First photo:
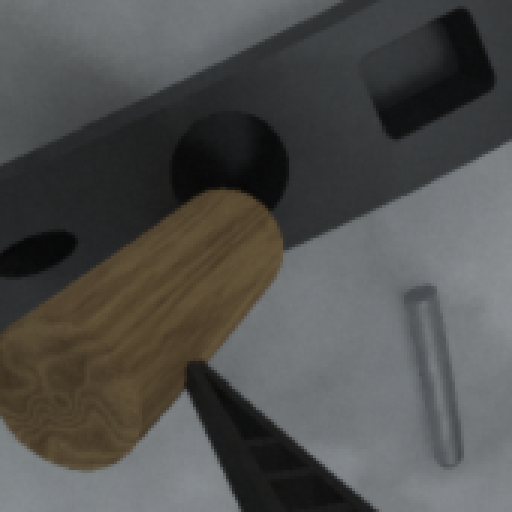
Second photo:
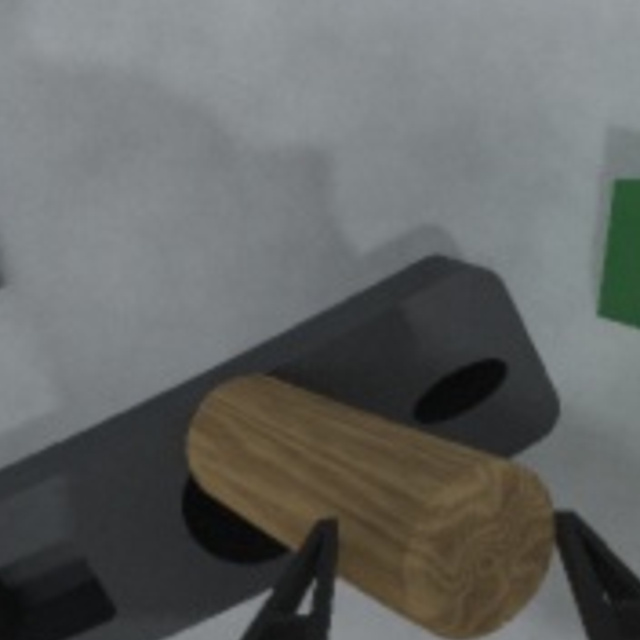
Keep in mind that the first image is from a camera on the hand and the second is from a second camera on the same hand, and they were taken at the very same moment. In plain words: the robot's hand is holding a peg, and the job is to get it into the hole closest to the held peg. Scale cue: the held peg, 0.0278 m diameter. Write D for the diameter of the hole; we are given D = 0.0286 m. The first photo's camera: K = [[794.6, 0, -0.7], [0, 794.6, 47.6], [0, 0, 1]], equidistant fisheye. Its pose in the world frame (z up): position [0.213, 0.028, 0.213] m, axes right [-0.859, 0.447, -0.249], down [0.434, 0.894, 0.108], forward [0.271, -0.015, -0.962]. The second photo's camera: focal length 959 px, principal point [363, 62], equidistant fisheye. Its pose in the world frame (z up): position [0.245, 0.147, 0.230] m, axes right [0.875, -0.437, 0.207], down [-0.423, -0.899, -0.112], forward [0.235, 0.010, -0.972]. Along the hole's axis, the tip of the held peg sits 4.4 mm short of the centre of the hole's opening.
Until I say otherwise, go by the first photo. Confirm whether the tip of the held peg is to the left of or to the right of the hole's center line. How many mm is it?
1.7 mm left

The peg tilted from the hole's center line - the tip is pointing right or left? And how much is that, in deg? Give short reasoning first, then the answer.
Tip at [229, 243]
50 mm back along its center line: [136, 330]
If it were straight, that would be at [235, 340]
The difference has a component of 99.2 px left
At about 5.6 px/mm, that's 99.2 / 5.6 = 17.7 mm
Its rear end leans asin(17.7 / 50) = 21° that way, so its tip points right
So: 21° right

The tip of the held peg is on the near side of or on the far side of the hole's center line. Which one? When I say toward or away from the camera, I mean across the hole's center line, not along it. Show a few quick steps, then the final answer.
The first photo: tip at [229, 243], hole at [229, 171]
The second photo: tip at [245, 438], hole at [248, 505]
Let g be the gap along the axis, d the offset away from the first photo's camera, and s the offset to the right in the first photo
s ≈ -1.7 mm
In the first photo it looks 16.9 mm out along the axis: 0.26 g + 0.97 d + 0.02 s = 16.9
In the second photo it looks -13.6 mm out along the axis: 0.35 g - 0.93 d - 0.09 s = -13.6
Solving: g = 4.1 mm, d = 16.3 mm
So: Far side
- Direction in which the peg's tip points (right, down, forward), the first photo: [0.58, -0.11, 0.81]
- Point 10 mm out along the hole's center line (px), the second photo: [252, 521]
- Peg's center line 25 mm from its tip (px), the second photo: [305, 469]
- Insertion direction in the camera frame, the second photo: [-0.21, 0.11, 0.97]
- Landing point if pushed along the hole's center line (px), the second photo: [243, 432]
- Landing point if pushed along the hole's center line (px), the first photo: [228, 237]
